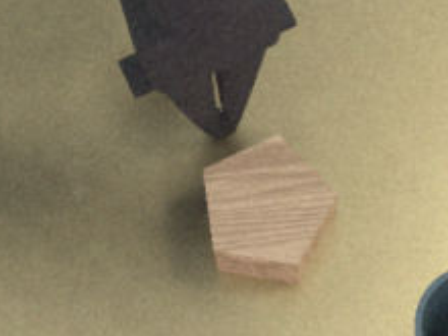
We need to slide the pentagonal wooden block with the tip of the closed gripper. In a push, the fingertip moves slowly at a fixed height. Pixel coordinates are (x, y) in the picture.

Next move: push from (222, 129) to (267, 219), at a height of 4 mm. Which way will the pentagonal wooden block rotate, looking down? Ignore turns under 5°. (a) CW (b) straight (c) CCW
b
